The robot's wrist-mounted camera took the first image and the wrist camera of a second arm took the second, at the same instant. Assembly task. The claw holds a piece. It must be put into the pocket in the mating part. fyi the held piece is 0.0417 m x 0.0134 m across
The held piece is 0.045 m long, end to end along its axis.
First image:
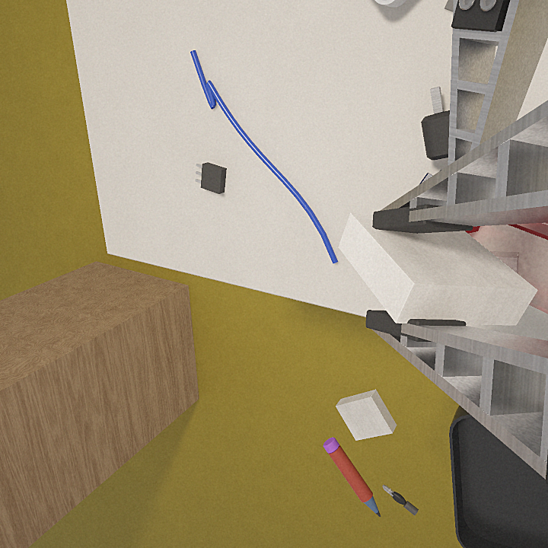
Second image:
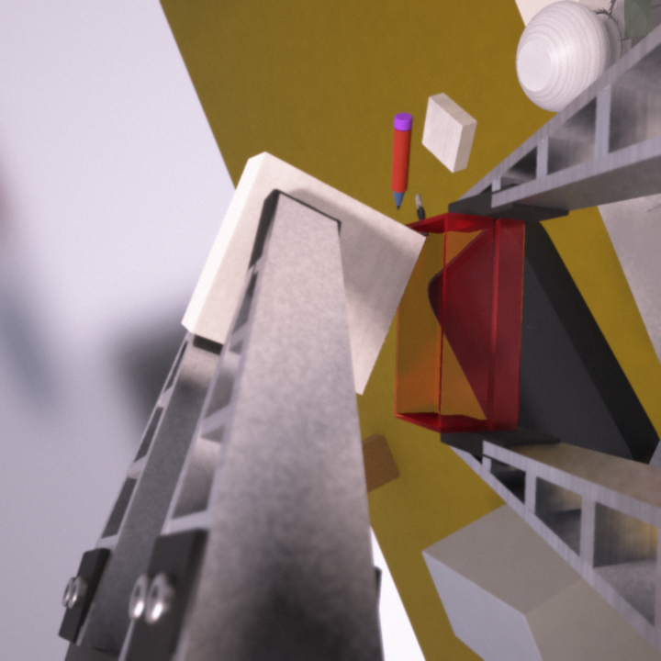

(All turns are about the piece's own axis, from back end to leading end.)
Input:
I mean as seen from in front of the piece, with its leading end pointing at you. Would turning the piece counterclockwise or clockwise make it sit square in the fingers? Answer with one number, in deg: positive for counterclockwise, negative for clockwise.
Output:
-31

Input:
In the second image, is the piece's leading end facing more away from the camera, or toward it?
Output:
Away
